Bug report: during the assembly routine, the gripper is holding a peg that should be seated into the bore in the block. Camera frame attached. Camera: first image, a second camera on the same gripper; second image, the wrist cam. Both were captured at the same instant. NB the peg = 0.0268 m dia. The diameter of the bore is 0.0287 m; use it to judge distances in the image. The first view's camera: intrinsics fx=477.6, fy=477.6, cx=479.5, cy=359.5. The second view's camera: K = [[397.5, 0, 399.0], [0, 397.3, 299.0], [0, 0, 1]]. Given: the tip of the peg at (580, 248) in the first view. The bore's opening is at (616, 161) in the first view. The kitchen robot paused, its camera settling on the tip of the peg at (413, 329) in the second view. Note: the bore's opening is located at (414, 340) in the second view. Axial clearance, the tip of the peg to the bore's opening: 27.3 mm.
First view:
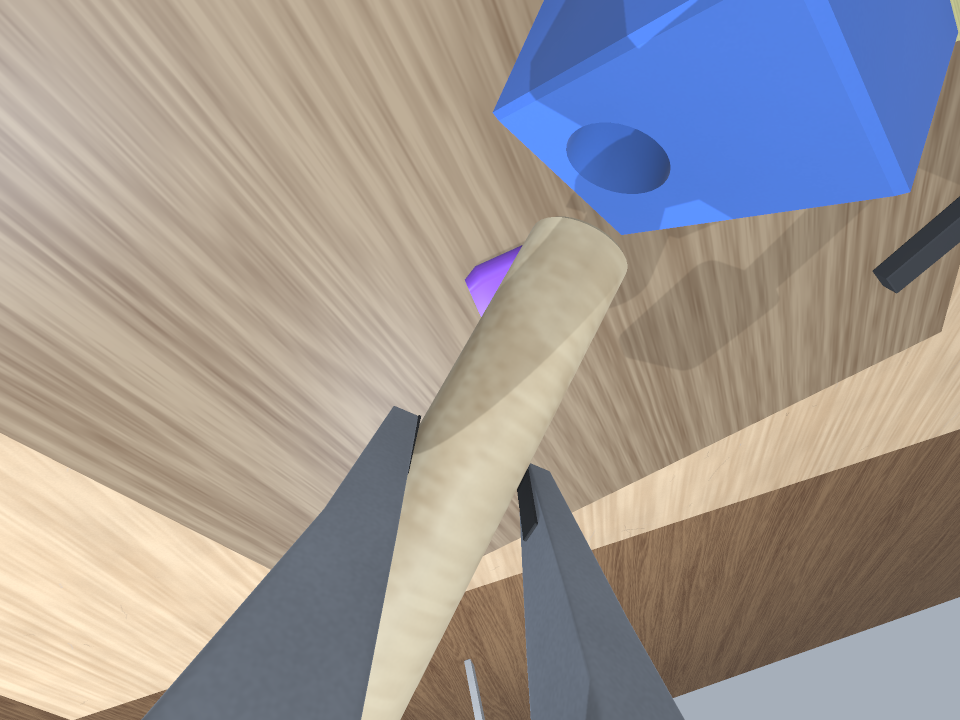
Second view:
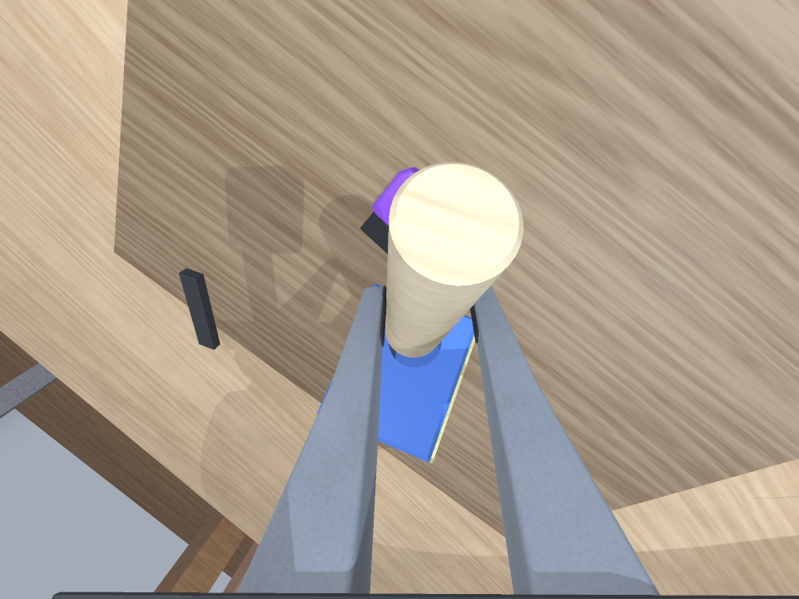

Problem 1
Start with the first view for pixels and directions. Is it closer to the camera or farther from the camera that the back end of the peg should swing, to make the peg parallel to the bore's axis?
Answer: Farther
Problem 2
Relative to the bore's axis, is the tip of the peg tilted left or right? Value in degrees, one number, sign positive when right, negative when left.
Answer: 6
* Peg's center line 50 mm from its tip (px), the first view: (489, 416)
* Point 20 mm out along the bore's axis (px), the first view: (590, 225)
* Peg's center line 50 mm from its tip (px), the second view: (424, 302)
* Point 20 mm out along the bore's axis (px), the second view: (413, 331)
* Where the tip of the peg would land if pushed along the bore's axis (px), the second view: (415, 342)
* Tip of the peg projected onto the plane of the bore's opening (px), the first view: (616, 159)
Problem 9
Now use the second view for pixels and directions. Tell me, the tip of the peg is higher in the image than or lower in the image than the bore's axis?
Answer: Lower
